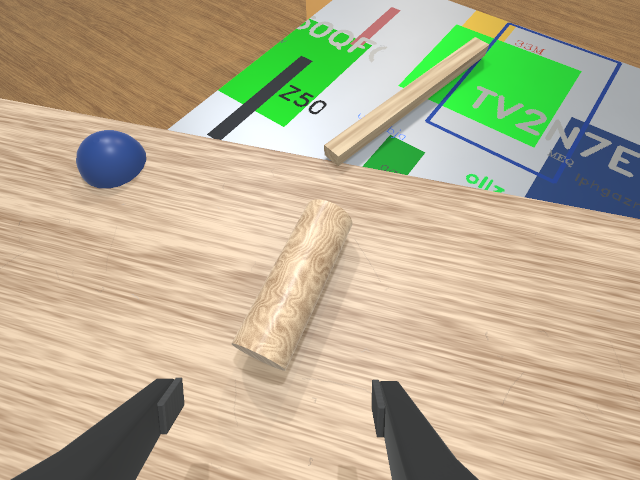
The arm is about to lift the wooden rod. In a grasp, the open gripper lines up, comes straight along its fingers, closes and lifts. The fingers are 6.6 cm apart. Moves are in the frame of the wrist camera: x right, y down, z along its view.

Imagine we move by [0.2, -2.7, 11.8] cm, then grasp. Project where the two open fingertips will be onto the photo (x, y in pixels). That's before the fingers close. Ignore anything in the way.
[252, 277] and [349, 278]

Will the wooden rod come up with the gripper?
Yes

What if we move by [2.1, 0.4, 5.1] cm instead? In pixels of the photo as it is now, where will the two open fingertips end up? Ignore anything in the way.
[265, 354] and [399, 356]

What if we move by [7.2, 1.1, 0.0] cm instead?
[389, 422] and [578, 425]

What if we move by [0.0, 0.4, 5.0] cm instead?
[222, 356] and [356, 358]
